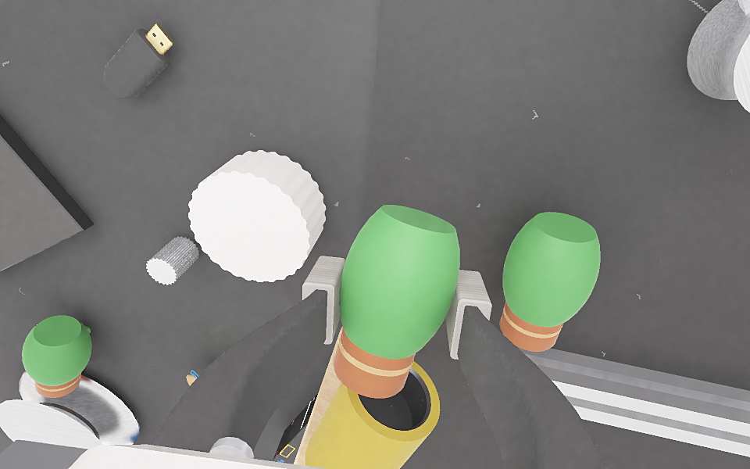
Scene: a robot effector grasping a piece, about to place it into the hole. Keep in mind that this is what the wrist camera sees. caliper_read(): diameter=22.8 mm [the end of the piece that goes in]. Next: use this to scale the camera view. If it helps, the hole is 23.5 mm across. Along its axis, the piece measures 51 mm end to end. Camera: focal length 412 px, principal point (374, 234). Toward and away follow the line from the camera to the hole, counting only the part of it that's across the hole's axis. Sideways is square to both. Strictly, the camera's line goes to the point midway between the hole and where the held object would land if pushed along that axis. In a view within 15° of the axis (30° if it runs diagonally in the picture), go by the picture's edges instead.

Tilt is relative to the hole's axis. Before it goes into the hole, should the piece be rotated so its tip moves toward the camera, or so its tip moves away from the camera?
It should be rotated so its tip moves away from the camera.
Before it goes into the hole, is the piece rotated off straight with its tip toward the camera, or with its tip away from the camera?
It's rotated with its tip toward the camera.
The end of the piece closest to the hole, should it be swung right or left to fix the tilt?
It should be swung left.
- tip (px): (368, 373)
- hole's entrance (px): (394, 391)
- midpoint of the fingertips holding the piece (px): (396, 290)
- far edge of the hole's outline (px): (408, 367)
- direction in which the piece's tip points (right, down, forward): [-0.27, 0.92, 0.28]
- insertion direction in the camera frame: [-0.36, 0.77, 0.53]
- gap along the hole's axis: 4.0 mm
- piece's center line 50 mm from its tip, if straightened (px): (441, 252)
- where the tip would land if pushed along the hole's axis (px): (364, 380)
